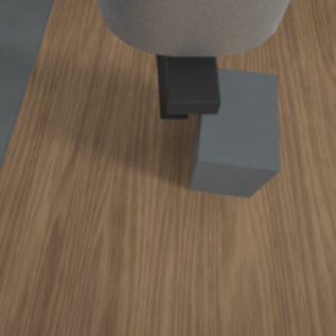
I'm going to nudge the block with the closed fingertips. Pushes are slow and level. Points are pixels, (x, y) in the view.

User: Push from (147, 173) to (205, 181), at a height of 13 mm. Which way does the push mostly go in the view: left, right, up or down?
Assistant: right

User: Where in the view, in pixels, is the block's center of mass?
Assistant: (229, 137)

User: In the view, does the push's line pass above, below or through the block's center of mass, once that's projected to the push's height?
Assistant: Below it

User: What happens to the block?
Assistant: It slides, and turns counterclockwise by about 25° (seen from above).
